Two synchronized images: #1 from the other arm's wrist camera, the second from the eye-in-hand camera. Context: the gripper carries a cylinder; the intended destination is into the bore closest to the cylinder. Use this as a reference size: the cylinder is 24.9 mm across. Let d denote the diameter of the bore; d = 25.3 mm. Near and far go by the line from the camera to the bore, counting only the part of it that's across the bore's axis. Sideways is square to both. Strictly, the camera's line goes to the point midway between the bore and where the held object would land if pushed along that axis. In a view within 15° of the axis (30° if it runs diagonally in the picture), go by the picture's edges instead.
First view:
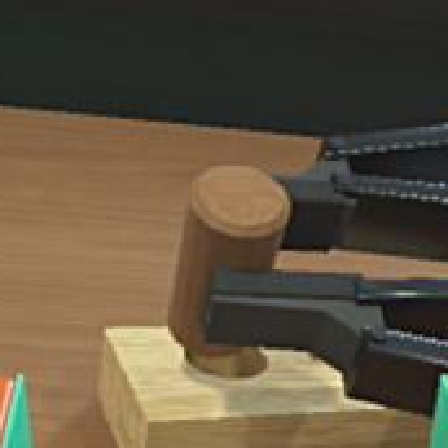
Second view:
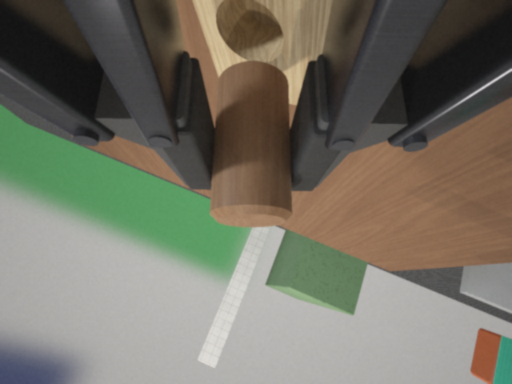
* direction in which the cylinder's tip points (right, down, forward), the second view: [0.01, -0.96, 0.29]
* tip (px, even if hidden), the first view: (209, 328)
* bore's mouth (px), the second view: (249, 33)
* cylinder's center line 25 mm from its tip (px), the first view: (224, 266)
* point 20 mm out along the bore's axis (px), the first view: (236, 295)
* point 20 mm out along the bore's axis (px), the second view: (225, 76)
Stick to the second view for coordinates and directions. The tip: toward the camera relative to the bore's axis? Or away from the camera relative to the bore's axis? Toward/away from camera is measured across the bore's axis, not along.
away
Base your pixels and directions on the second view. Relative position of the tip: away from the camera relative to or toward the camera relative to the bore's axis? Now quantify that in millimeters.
away, 4.8 mm
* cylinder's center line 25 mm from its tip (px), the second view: (252, 146)
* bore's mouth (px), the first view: (225, 357)
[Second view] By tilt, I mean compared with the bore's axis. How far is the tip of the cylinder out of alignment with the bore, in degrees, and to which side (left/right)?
21 degrees, left
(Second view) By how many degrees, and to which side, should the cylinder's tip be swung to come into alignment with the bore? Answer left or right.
21 degrees, right
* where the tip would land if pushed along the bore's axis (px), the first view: (203, 367)
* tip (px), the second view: (253, 82)
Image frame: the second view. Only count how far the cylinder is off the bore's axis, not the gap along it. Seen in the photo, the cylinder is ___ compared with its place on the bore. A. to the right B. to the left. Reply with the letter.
A
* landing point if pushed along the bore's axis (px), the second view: (266, 56)
